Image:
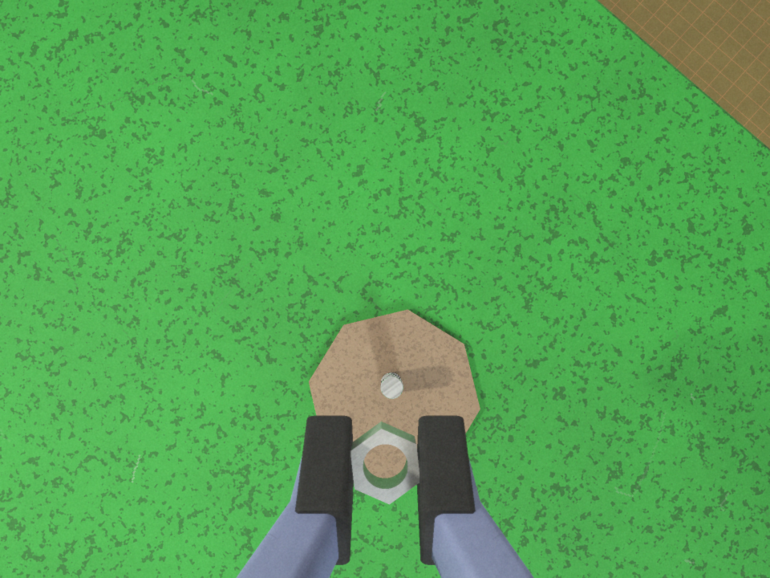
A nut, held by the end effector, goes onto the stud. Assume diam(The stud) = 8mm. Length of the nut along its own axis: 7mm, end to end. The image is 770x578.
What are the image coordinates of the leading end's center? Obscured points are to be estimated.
(385, 456)
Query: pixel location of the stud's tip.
(391, 387)
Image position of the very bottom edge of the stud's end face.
(391, 398)
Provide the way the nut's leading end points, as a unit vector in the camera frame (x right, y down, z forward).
[-0.01, -0.02, 1.00]
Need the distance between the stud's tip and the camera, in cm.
22.3 cm
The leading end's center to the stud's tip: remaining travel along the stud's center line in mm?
Can't tell exactly when looking along the axis: roughly 75 to 98 mm. A side view would help.
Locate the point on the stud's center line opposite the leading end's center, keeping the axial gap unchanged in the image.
(396, 425)
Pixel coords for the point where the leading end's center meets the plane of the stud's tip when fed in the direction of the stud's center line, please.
(385, 406)
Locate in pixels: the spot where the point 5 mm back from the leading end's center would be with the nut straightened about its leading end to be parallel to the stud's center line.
(385, 461)
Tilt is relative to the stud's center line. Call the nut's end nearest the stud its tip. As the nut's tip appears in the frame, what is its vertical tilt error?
Tip tilted up
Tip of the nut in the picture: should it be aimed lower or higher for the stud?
lower
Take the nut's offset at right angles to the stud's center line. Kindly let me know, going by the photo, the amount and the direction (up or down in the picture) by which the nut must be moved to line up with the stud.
Up, 6 mm
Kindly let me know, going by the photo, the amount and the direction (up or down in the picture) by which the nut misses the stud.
Down, 6 mm
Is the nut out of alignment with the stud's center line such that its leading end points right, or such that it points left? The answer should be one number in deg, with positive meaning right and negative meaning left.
-1
